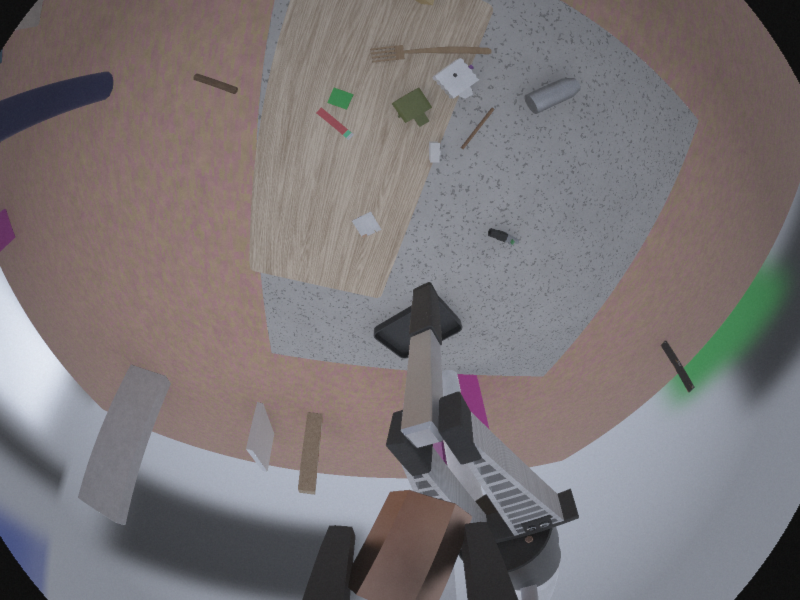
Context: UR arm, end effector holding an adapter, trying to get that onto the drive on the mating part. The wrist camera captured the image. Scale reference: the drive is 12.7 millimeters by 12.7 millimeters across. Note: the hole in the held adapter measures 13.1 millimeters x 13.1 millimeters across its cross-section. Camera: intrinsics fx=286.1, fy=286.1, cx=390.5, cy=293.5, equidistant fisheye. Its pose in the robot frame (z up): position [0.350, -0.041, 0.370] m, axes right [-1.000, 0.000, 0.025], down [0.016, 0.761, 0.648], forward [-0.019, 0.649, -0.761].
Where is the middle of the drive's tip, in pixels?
(422, 438)

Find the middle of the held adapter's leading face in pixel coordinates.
(430, 504)

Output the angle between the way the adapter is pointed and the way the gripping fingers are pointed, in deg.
28°

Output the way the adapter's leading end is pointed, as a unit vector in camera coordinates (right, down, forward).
[0.40, -0.56, 0.72]

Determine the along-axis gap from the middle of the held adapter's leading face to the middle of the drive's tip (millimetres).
24 mm

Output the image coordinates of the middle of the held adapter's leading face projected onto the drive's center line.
(419, 495)

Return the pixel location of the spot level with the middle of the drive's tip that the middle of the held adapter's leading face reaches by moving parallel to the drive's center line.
(432, 450)

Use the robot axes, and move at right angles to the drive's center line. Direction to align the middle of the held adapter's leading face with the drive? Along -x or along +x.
+x

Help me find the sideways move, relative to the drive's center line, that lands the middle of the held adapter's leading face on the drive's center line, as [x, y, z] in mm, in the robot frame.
[4.1, -7.1, -2.6]

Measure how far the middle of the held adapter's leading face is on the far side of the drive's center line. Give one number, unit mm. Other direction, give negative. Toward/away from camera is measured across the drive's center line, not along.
8

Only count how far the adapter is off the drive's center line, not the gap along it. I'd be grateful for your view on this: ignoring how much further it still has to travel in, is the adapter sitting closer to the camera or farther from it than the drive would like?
farther

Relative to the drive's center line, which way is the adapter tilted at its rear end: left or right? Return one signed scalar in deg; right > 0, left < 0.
-18

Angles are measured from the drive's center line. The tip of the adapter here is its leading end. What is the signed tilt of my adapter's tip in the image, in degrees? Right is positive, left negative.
18°

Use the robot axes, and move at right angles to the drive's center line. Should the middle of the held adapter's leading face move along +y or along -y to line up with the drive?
-y

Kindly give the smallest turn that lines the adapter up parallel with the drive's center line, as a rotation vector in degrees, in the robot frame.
[12, -16, -6]

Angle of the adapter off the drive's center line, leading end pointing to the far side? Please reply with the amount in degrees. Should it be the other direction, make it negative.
-12
